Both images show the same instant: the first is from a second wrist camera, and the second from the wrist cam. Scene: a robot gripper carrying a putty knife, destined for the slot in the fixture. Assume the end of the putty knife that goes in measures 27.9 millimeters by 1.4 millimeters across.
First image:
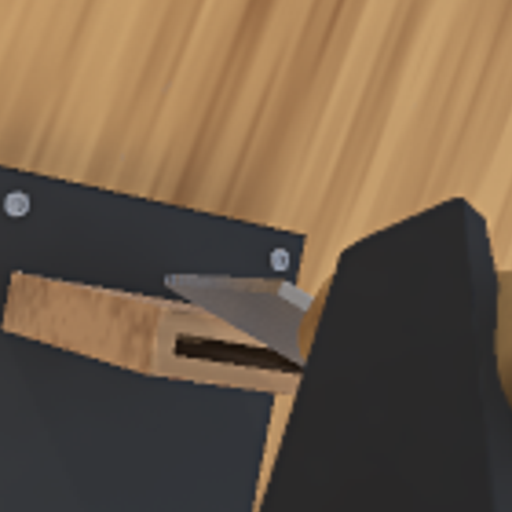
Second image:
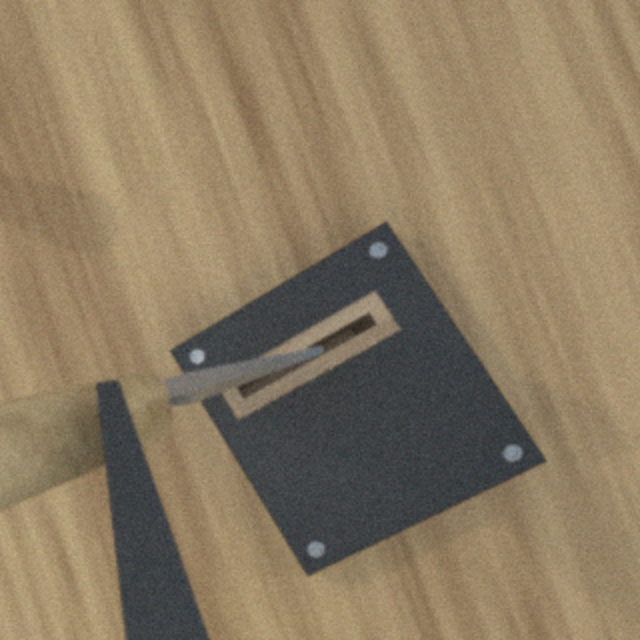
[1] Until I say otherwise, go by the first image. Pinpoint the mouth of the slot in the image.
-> (266, 358)
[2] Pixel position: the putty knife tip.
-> (245, 330)
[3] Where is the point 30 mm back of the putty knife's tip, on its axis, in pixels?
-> (299, 341)
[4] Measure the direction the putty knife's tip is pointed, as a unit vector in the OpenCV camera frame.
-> [-0.33, -0.07, 0.94]
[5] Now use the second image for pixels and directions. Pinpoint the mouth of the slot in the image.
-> (305, 356)
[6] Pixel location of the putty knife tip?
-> (263, 359)
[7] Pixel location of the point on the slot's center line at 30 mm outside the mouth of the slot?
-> (312, 347)
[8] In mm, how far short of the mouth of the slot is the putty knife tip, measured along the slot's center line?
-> 5 mm
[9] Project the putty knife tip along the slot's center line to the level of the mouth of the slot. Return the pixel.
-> (263, 360)
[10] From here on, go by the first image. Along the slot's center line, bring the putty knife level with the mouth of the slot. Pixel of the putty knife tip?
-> (227, 325)
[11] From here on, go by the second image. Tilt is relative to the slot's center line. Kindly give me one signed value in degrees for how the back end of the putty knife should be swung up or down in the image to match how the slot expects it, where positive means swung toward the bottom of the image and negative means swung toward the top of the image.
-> -9°
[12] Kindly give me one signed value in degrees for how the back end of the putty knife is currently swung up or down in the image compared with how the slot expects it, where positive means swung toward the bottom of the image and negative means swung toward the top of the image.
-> +9°
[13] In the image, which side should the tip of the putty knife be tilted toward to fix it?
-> Left
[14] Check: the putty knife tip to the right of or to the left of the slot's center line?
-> left
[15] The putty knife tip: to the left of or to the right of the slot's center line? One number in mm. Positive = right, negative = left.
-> -8
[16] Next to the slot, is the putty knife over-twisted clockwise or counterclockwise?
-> clockwise
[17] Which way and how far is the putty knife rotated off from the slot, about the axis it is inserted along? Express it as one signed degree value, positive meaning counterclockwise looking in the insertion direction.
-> -20°
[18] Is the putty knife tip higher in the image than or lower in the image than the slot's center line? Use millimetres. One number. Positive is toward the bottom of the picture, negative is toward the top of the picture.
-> +1
